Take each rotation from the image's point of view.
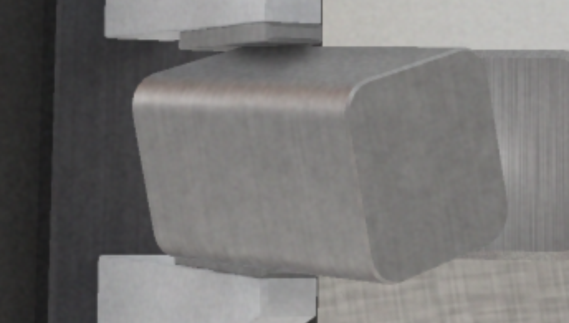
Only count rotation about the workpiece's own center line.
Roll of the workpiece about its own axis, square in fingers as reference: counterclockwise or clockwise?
counterclockwise
